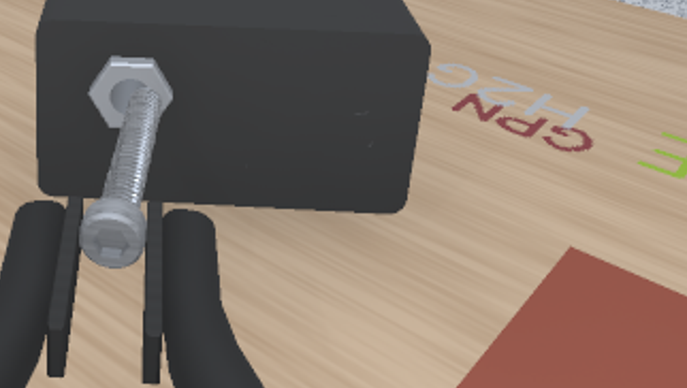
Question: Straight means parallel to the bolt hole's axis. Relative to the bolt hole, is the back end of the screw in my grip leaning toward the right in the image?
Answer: No

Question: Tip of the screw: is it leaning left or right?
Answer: Right.

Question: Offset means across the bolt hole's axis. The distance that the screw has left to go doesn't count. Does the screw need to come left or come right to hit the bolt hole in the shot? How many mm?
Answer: Left, 2.8 mm
